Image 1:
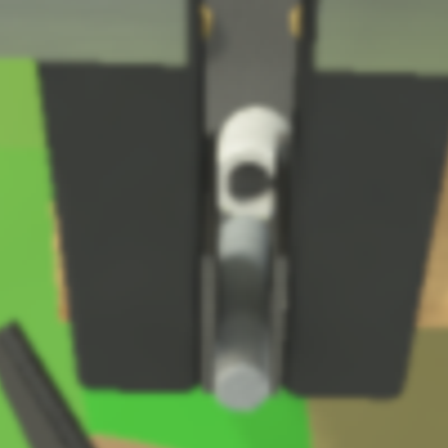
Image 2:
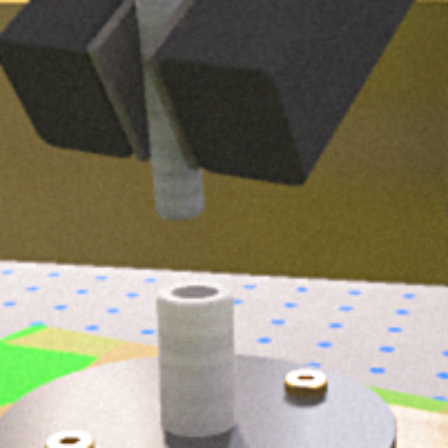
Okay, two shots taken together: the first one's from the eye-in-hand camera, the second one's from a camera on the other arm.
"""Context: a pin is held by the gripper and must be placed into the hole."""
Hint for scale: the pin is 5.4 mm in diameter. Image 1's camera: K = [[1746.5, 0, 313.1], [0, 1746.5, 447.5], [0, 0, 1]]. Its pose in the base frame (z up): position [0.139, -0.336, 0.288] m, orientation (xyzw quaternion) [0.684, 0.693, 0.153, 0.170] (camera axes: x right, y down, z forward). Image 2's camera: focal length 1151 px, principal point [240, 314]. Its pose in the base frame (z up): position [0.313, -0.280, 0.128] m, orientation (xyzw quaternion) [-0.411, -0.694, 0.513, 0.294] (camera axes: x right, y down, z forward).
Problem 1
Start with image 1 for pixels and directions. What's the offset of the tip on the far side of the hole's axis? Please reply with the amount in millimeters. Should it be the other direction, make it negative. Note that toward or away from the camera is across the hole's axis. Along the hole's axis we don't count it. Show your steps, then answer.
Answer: Image 1: tip at [244, 233], hole at [249, 184]
Image 2: tip at [180, 212], hole at [194, 292]
Let g be the gap along the axis, d the offset away from image 1's camera, and s the offset to the right in image 1
s ≈ 0.5 mm
In image 1 it looks 5.5 mm out along the axis: 0.31 g + 0.95 d = 5.5
In image 2 it looks 9.0 mm out along the axis: 0.96 g - 0.21 d - 0.19 s = 9.0
Solving: g = 10.0 mm, d = 2.5 mm
=> 2.5

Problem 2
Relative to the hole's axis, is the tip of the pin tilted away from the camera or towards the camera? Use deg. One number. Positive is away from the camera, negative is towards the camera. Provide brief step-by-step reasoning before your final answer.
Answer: If it were straight, the pin would be seen about 20° from end-on
It's seen about 30° from end-on
Its rear end leans 30 - 20 = 10° away from the camera, so its tip points towards the camera
=> -10

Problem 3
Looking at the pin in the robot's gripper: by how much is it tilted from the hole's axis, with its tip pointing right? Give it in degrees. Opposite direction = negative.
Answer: -5

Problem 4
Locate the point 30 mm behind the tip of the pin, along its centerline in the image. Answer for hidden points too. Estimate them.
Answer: [241, 383]

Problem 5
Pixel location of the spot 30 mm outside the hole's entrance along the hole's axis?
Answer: [232, 275]

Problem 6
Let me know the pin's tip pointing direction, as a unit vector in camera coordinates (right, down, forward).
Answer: [-0.02, -0.60, 0.80]

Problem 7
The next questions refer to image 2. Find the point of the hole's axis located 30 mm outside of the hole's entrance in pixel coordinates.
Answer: [187, 30]

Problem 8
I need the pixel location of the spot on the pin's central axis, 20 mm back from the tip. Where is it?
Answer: [165, 37]

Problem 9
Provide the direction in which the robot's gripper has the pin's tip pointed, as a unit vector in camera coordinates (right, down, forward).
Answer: [0.06, 0.88, 0.46]

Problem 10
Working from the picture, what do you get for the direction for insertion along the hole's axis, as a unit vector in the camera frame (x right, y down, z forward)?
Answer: [0.01, 0.95, 0.30]

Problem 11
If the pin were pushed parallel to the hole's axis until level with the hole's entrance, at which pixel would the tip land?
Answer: [183, 297]

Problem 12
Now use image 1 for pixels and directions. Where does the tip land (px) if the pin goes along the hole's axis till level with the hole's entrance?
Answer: [249, 205]
